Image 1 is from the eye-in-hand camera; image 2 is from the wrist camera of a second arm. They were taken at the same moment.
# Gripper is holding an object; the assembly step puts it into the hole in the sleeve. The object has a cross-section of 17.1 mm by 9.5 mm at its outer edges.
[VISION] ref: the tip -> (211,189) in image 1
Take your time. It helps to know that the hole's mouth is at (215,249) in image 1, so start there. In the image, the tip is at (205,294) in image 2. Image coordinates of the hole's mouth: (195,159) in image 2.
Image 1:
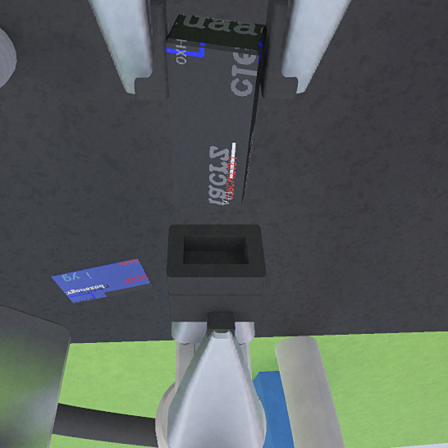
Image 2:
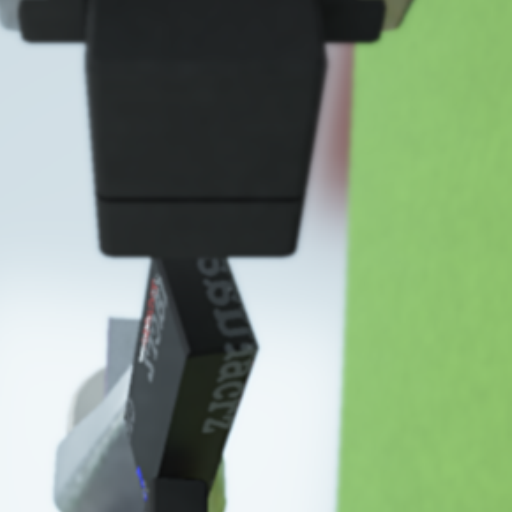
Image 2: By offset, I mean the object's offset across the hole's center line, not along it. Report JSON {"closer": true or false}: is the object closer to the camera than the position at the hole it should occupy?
{"closer": true}

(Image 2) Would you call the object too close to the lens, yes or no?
Yes

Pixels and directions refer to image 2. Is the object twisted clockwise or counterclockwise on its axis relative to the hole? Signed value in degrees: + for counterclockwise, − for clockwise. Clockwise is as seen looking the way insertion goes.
-14

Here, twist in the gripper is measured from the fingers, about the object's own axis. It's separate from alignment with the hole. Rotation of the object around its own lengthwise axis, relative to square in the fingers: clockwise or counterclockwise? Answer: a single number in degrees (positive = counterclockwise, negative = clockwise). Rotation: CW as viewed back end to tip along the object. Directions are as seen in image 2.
-14

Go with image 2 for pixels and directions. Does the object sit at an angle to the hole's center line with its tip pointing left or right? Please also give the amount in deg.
7 degrees right

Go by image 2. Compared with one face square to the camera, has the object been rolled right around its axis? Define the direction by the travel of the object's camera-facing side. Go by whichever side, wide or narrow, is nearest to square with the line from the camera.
Yes
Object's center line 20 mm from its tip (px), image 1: (213,130)
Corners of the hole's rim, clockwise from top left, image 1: (184,235), (246,235), (248,264), (183,264)
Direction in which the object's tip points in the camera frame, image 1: [0.00, 0.58, 0.82]
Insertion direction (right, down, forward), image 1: [0.00, 0.67, 0.74]
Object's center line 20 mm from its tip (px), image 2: (183,381)
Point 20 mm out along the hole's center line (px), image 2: (191,275)
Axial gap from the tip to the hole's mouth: 21.7 mm
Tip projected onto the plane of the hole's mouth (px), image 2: (212,170)
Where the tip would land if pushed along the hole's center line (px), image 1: (209,244)
